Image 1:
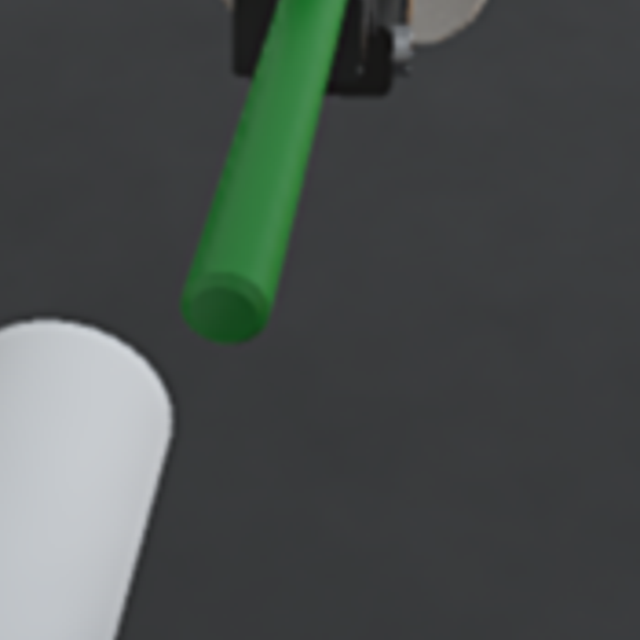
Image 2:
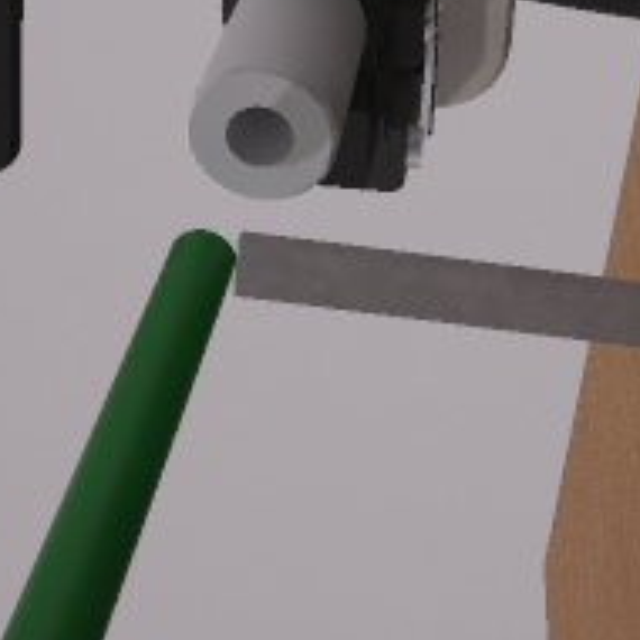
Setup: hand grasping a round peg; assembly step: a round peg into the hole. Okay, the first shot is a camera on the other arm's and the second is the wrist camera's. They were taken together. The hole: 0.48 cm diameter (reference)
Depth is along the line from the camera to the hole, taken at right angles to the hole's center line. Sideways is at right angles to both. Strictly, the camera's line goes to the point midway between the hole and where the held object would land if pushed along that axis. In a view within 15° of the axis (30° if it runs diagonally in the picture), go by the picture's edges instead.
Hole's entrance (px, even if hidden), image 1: (62, 406)
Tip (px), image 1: (223, 315)
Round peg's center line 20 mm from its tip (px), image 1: (284, 101)
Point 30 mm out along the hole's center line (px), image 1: (182, 88)
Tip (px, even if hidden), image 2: (205, 252)
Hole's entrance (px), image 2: (259, 137)
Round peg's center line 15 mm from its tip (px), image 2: (144, 406)
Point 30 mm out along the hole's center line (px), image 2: (146, 447)
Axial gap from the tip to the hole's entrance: 3.8 mm
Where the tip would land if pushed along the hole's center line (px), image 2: (216, 221)
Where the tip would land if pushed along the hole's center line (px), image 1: (209, 367)
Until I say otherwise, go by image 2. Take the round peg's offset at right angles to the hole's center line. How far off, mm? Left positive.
0.8 mm
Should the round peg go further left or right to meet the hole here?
right
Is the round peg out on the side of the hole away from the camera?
Yes
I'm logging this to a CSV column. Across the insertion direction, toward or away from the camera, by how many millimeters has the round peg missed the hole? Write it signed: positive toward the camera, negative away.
-7.8
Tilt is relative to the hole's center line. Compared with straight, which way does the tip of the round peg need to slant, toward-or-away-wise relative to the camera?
Away from the camera
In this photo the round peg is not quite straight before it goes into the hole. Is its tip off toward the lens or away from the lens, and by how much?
Toward the lens, 1.6°
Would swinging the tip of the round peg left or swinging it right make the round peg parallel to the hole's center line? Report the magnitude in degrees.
0.4° left
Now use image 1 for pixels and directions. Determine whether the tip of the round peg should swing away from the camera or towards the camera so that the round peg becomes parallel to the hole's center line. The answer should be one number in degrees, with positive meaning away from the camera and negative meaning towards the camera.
-1.2
